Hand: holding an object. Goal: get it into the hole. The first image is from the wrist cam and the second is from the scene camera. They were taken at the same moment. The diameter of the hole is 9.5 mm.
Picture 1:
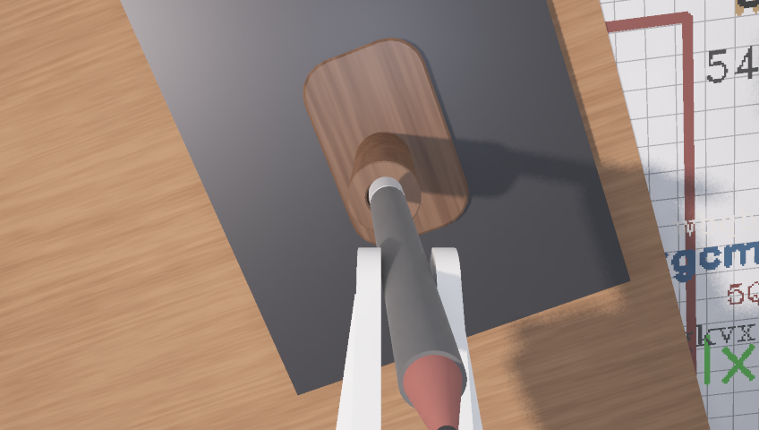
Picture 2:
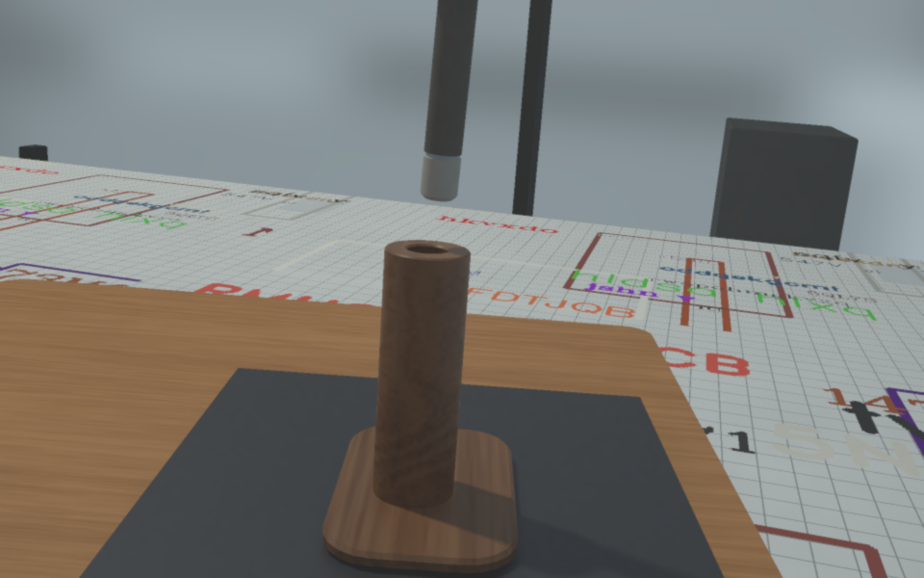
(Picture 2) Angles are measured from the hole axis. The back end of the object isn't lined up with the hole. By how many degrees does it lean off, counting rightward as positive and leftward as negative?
+2°
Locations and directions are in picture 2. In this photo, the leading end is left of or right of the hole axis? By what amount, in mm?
1.7 mm right
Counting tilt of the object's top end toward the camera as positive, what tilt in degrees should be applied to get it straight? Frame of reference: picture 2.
-4°
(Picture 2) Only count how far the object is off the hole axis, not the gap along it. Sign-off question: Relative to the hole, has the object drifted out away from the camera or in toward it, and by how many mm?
Out away from the camera, 3.5 mm
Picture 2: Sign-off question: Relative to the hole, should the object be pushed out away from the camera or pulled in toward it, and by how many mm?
In toward the camera, 3.5 mm
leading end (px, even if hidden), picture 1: x=385, y=192
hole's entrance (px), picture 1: x=384, y=197
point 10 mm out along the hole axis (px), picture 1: x=384, y=206
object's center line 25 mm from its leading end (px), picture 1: x=393, y=222
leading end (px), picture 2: x=438, y=198
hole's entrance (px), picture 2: x=427, y=248
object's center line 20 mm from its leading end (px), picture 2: x=447, y=109
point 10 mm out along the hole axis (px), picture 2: x=430, y=205
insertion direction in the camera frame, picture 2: [-0.07, 0.96, 0.26]
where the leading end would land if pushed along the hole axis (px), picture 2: x=435, y=245
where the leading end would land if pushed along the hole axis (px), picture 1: x=385, y=183
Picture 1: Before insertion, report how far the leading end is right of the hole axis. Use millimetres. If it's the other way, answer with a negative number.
0.2
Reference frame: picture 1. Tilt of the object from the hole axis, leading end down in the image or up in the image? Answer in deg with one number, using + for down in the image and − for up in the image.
-3
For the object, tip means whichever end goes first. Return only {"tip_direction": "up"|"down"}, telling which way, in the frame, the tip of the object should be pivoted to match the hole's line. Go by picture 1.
{"tip_direction": "down"}
